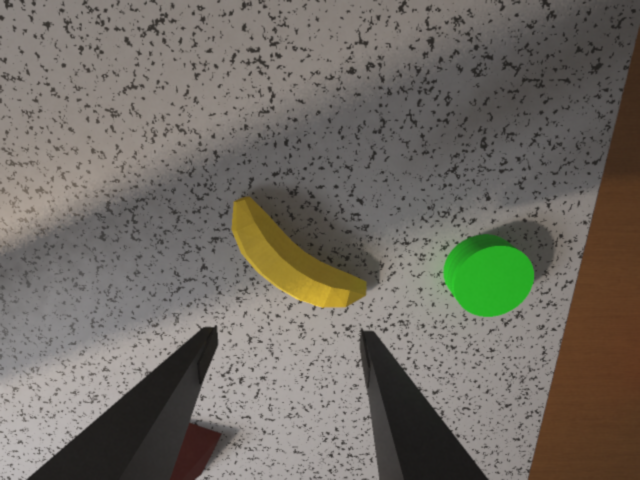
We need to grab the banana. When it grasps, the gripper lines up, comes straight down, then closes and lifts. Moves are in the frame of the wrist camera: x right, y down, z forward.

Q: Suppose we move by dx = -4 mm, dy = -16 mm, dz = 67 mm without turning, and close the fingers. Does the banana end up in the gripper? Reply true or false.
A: false

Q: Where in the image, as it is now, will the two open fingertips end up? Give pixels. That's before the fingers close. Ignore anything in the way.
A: [241, 279] and [341, 282]
